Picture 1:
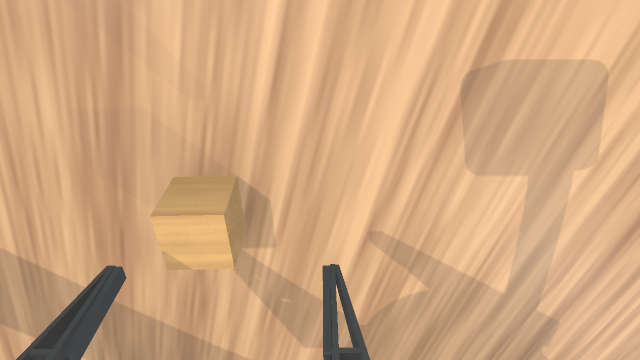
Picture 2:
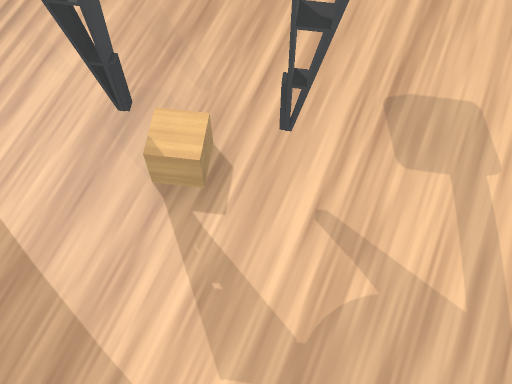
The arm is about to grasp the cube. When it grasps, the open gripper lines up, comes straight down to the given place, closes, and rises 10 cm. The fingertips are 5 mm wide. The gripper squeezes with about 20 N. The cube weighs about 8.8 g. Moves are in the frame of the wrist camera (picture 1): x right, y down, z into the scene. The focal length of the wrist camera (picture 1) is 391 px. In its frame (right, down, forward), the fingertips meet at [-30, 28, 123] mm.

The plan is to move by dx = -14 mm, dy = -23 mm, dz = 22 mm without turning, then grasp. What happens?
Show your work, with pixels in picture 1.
Open fingertips: [116, 196] and [284, 195]
Their height above the table: 8 mm
Way in: clear.
The fingers overlap it by 17 mm from their tips.
Width at the pads: 24 mm
Once gripped, the pads press on it head-on.
Weight: about 8.8 g
Center of mass: [203, 221], 9 mm horizontally from the middle of where it's gripped
The pads can hold that.
Answer: It's held firmly, and lifts cleanly.

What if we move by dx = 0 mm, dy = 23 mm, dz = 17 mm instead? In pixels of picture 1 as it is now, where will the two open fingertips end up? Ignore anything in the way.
[148, 325] and [322, 324]
